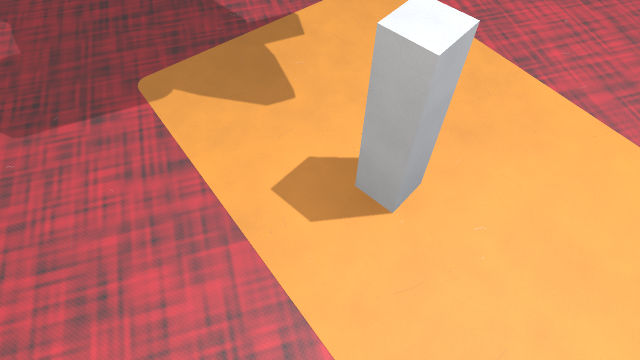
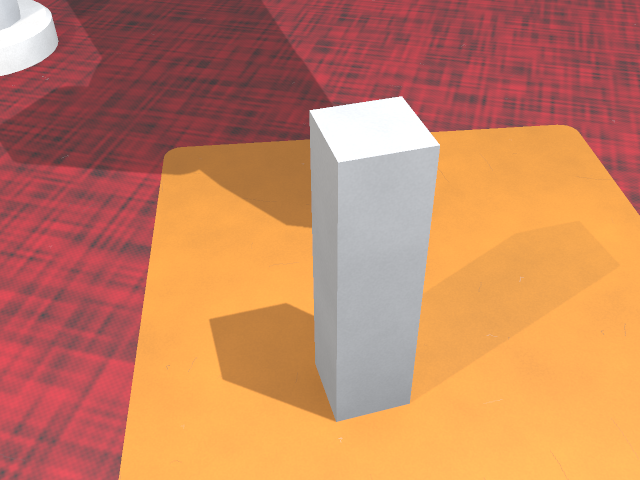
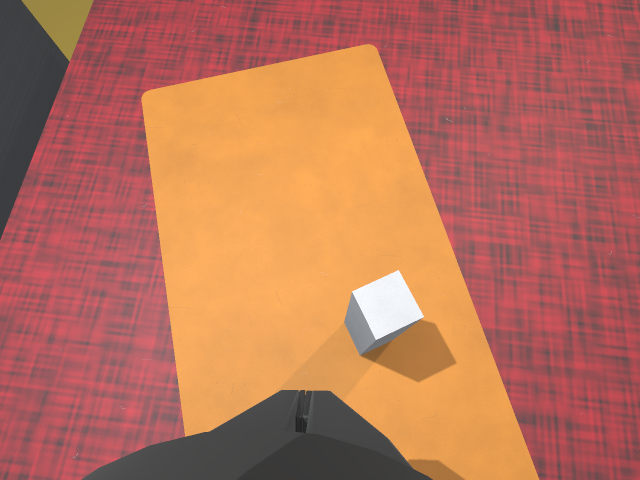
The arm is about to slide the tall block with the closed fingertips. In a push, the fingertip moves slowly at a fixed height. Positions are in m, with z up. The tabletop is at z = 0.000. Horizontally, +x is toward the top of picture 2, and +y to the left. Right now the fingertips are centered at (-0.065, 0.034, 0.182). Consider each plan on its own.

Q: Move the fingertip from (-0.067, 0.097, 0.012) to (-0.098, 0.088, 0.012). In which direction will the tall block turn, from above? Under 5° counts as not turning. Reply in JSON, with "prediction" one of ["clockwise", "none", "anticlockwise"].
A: {"prediction": "anticlockwise"}

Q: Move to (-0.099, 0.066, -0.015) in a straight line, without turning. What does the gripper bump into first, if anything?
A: The tall block

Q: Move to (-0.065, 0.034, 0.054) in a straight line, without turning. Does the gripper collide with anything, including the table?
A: No
